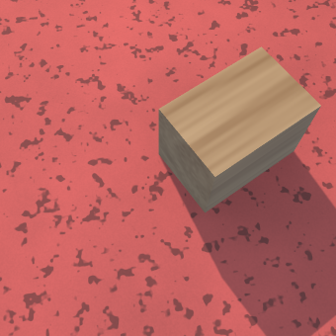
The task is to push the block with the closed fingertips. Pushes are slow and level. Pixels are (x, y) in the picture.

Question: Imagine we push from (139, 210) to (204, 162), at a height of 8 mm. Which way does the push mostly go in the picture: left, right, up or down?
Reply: right

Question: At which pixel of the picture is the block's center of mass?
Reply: (232, 131)

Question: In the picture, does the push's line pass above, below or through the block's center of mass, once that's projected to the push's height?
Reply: Through it

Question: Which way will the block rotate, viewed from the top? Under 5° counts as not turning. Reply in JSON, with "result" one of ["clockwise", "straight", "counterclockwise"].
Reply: {"result": "straight"}
